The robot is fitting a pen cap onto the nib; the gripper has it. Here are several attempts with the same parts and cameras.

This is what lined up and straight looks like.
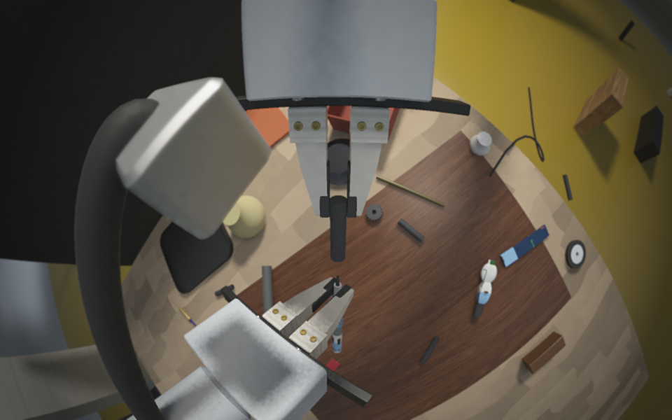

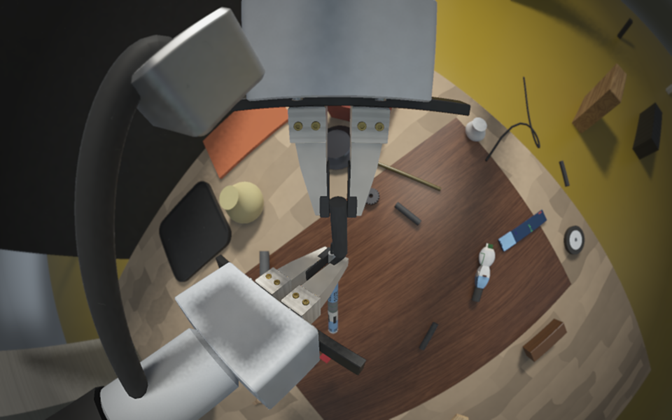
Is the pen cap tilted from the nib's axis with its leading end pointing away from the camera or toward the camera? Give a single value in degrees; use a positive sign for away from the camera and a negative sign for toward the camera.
8.1
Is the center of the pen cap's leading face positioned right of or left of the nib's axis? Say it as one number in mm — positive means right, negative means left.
5.8
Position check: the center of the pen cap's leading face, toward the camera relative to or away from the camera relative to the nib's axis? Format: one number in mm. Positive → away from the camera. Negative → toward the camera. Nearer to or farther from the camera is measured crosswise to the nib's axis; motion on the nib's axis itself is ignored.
-10.8
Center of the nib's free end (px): (331, 243)
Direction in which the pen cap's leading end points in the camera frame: [0.04, 0.75, 0.66]

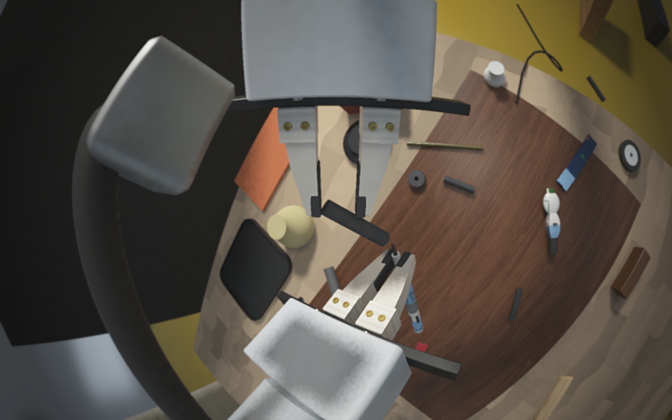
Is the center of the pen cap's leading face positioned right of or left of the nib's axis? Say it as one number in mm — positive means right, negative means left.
-3.4
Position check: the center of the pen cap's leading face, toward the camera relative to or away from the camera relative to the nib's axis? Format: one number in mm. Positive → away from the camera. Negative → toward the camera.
0.3
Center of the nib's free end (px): (392, 244)
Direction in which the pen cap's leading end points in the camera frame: [0.83, 0.46, 0.31]

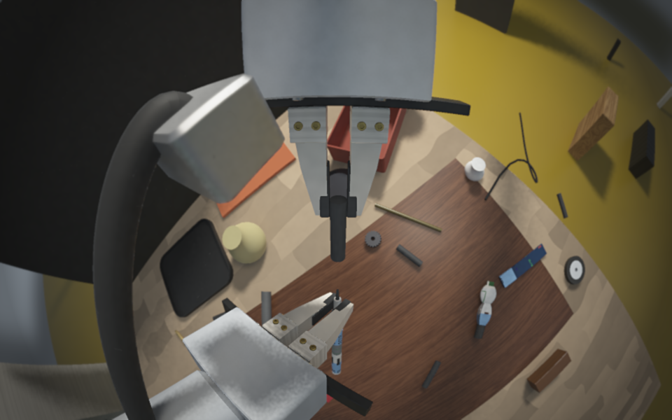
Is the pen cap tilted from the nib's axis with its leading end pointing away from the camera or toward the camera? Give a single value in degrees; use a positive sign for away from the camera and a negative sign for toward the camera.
8.8
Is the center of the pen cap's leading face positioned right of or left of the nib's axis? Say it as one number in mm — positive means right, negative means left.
0.0
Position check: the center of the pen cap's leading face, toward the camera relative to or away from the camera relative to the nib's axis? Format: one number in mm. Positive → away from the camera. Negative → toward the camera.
0.0
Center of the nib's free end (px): (337, 289)
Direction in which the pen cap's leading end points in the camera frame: [0.00, 0.83, 0.55]

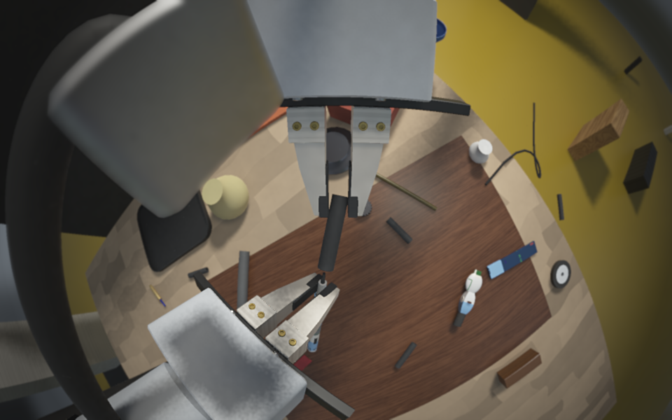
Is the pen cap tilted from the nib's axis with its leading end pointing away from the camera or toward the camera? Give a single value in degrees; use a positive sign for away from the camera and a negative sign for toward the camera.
-31.0
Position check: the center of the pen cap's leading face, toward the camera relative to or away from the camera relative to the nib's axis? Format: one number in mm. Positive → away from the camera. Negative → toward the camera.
-5.4
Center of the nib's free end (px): (324, 273)
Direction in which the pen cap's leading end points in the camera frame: [-0.20, 0.98, 0.07]

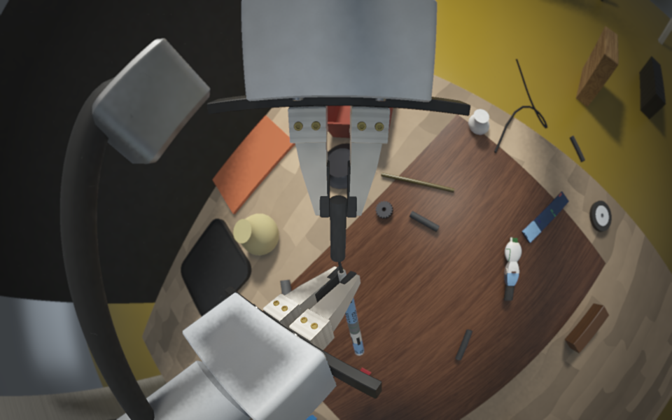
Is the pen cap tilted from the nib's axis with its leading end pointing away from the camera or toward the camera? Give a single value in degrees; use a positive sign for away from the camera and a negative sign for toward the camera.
6.7
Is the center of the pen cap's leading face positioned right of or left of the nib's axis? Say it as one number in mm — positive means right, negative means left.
-0.2
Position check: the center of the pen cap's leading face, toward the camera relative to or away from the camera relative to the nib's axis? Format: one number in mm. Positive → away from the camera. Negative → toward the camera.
-1.3
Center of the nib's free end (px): (339, 261)
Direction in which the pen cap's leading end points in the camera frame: [0.00, 0.83, 0.55]

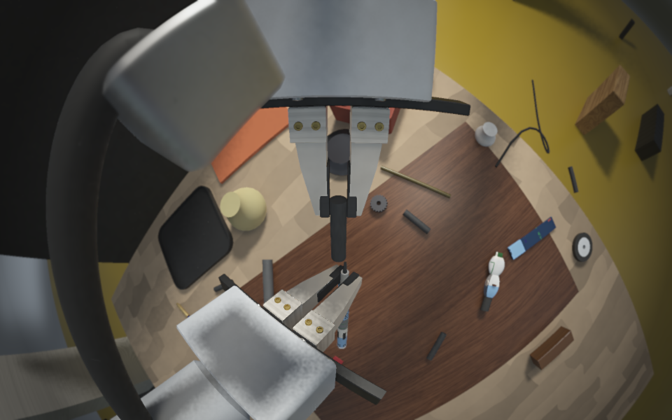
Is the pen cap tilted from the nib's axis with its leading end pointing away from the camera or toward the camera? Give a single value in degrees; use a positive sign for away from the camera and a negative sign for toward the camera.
0.0
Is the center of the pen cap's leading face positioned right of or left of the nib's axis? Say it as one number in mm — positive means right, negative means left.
-4.4
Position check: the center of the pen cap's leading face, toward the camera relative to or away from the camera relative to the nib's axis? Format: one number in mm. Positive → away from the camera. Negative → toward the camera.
2.1
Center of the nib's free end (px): (345, 262)
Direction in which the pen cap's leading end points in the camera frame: [0.01, 0.83, 0.55]

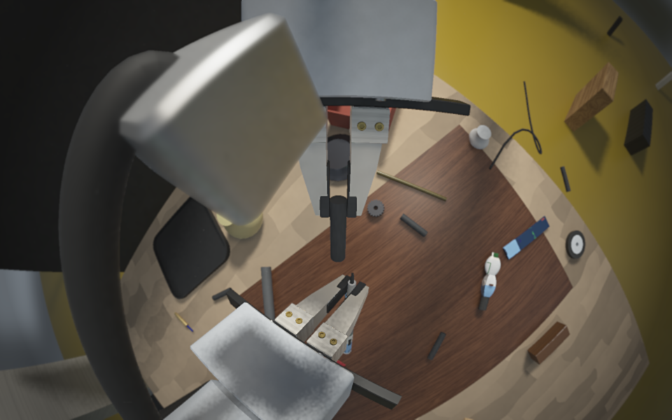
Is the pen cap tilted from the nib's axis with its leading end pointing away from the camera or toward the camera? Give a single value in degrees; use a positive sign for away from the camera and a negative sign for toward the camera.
0.0
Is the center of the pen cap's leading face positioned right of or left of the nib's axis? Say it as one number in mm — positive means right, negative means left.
-10.2
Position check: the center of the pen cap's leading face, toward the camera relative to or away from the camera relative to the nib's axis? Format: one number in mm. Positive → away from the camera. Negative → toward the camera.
4.8
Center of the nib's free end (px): (352, 273)
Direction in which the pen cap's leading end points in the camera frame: [0.00, 0.83, 0.55]
